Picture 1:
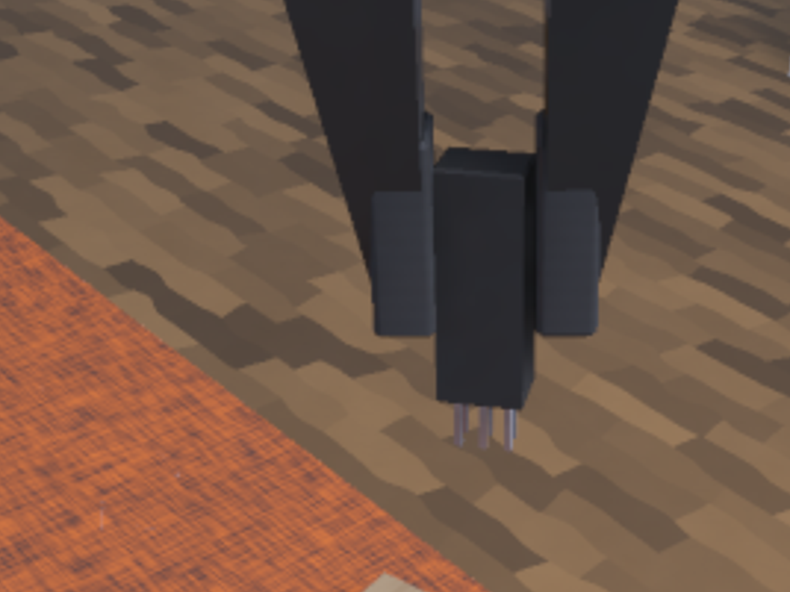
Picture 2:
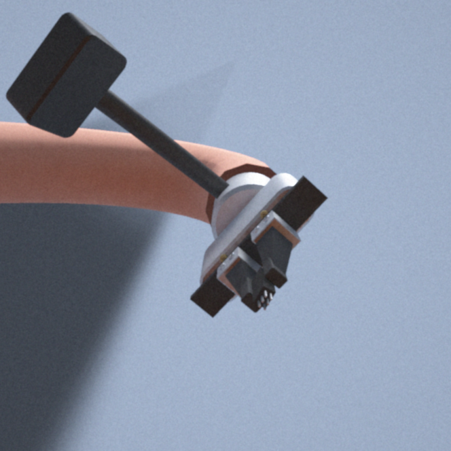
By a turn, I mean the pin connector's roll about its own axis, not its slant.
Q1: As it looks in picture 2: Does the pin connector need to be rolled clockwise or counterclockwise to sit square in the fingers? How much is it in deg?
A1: 13 deg clockwise
